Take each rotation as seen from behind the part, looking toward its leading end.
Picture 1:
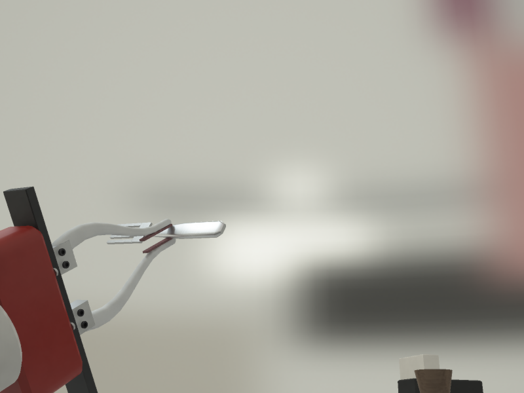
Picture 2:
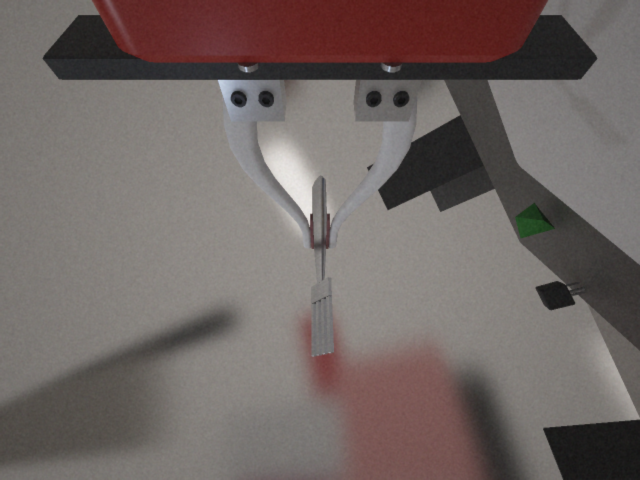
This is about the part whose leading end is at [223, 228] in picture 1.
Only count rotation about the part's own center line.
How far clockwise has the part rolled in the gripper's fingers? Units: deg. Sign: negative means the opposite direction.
31
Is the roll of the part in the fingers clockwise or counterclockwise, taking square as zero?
Clockwise
